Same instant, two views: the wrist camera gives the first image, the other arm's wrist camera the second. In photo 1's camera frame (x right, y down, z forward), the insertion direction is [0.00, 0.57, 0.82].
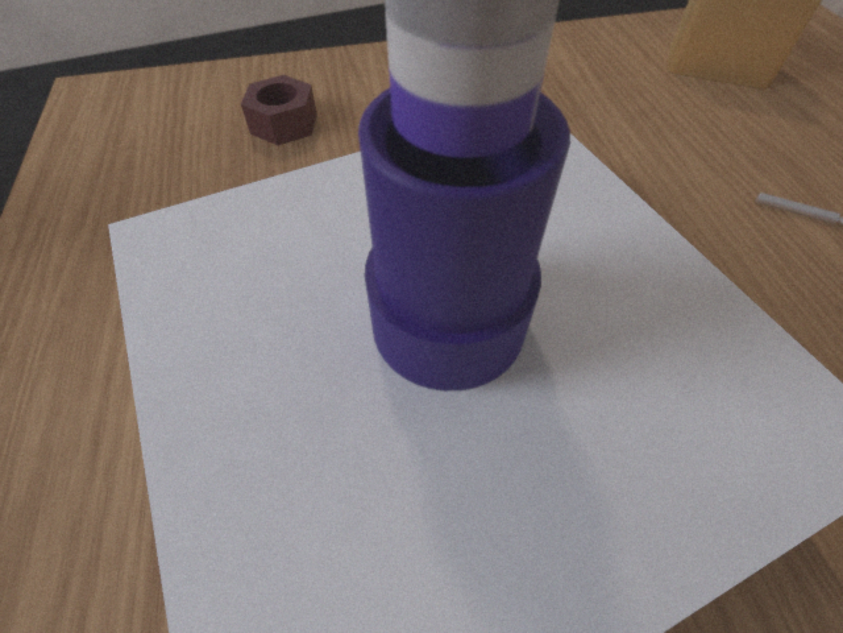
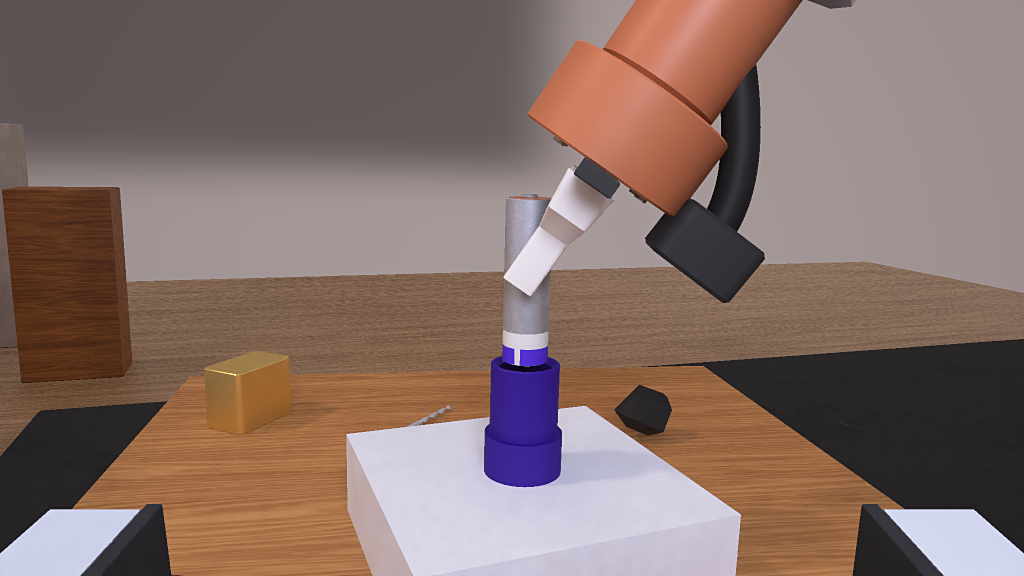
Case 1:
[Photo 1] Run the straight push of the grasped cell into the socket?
Yes. It's lined up and straight, so guide it straight in.
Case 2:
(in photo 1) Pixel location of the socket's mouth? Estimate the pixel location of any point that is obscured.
(464, 124)
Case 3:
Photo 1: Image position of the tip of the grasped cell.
(462, 115)
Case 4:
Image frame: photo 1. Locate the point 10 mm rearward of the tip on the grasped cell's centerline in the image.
(468, 34)
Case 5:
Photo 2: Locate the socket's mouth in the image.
(525, 362)
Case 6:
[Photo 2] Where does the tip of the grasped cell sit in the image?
(524, 360)
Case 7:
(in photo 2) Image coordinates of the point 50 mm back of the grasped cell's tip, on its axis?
(528, 236)
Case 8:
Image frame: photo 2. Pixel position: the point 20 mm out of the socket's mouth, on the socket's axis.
(526, 314)
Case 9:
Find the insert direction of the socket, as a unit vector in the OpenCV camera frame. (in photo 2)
[-0.03, 0.98, 0.18]
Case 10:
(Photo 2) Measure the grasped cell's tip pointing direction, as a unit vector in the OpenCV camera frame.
[-0.03, 0.98, 0.19]
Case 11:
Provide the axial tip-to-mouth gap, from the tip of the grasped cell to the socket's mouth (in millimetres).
1 mm
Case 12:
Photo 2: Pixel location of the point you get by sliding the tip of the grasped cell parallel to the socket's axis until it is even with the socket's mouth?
(524, 362)
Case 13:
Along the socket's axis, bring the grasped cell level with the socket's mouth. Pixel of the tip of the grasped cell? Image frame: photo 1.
(462, 123)
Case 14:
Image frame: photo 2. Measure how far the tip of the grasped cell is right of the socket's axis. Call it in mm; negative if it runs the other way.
0
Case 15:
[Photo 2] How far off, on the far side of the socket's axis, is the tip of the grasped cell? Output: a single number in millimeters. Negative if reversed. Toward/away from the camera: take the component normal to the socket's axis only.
0
